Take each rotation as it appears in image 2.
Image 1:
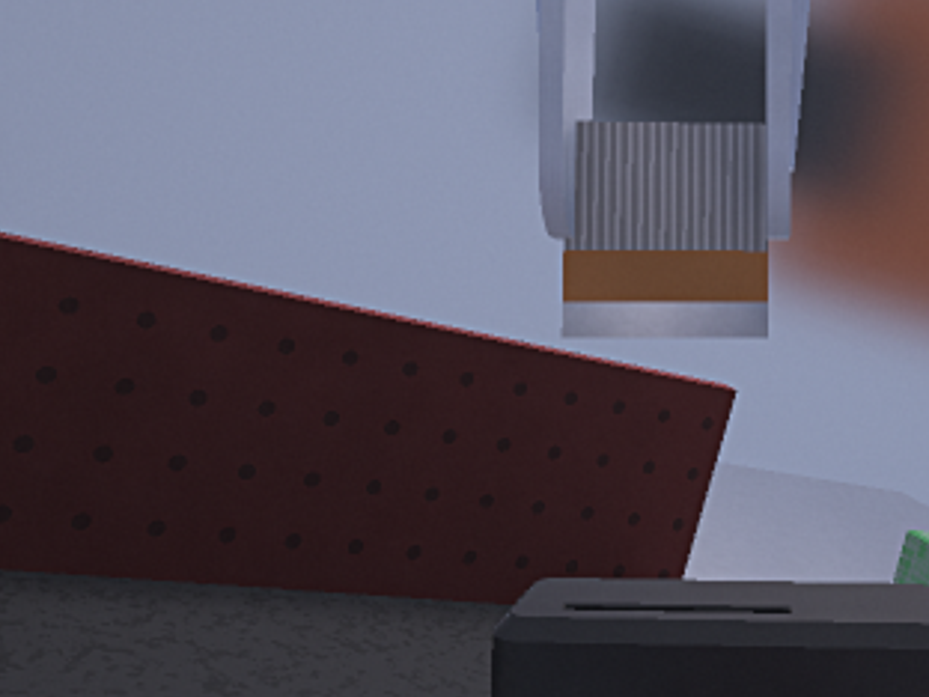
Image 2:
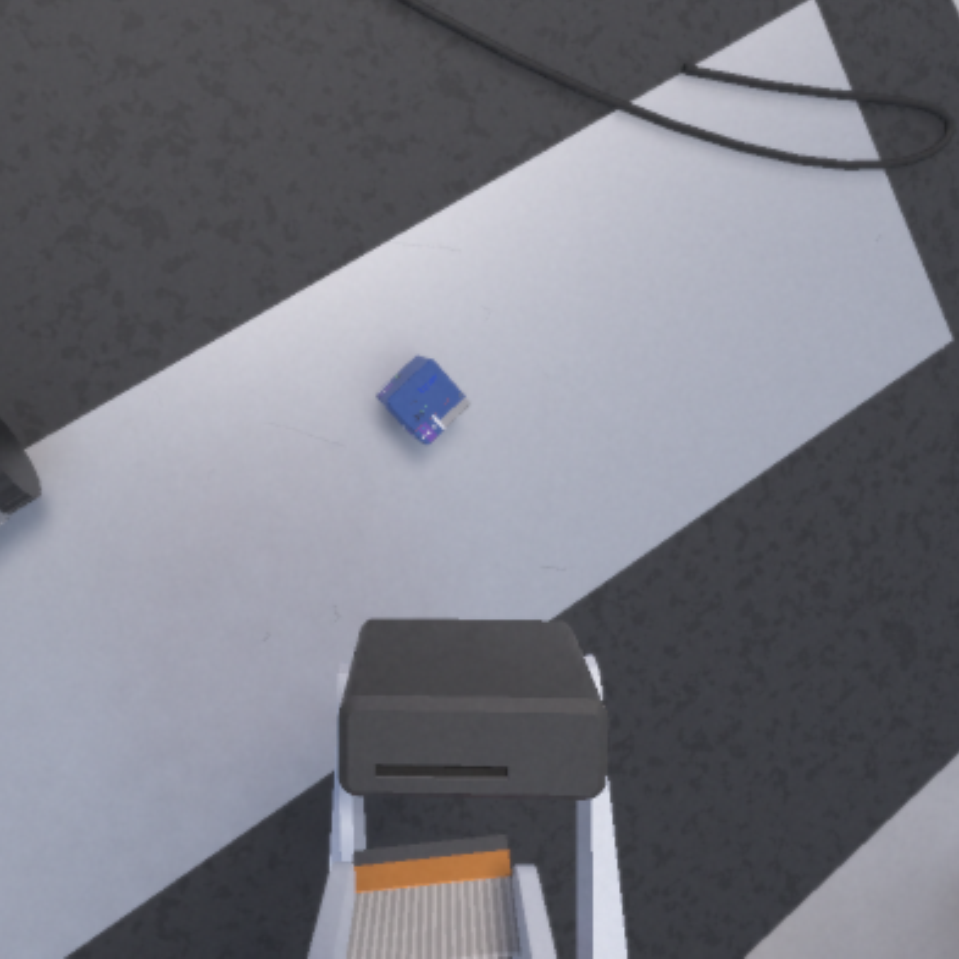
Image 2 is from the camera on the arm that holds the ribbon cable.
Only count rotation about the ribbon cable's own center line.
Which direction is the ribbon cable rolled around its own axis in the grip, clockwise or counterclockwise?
counterclockwise
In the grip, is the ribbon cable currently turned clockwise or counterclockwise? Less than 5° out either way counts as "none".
counterclockwise
